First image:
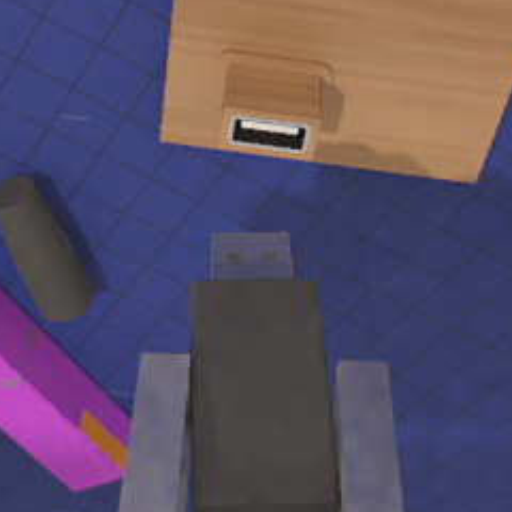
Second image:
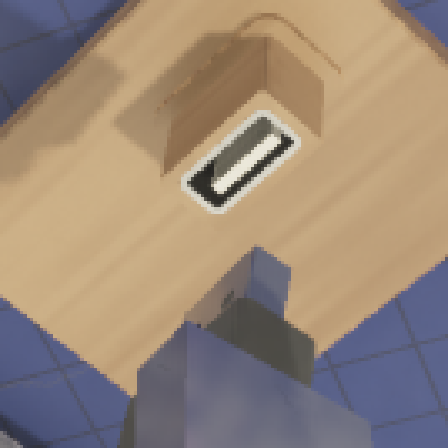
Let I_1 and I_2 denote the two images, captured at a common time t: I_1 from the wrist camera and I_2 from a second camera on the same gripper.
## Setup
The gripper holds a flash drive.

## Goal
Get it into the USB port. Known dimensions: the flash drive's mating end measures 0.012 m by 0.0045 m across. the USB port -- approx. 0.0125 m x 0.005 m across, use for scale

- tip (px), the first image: x=249, y=241
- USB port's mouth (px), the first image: x=268, y=134
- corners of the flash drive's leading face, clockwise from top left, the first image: x=211, y=231, x=288, y=230, x=286, y=251, x=211, y=251
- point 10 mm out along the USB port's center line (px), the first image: x=267, y=172
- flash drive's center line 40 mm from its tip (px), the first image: x=262, y=456
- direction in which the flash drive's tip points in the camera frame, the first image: [-0.05, -0.74, 0.67]
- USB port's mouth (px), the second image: x=239, y=162
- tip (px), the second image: x=237, y=291
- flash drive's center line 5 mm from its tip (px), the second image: x=230, y=324
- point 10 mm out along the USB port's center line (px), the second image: x=233, y=212
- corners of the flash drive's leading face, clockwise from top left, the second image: x=182, y=314, x=256, y=242, x=293, y=267, x=218, y=338
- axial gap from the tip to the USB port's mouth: 27 mm
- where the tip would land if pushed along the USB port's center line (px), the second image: x=252, y=148
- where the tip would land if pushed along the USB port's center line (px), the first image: x=255, y=133
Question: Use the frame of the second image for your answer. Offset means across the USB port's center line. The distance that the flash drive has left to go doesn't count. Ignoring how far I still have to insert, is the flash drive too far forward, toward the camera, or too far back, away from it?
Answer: It's too far forward.
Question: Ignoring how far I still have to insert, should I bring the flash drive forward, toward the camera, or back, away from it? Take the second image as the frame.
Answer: I should bring it back.
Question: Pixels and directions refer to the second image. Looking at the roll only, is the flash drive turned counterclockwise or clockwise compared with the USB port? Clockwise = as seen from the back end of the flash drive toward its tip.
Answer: counterclockwise
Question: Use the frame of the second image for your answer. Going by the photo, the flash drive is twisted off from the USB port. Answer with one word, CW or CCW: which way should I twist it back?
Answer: CW
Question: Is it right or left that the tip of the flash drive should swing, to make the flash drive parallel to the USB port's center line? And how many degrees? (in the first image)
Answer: right, 5°
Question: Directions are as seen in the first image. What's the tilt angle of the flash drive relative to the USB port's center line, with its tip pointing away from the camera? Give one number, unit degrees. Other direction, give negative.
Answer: -1
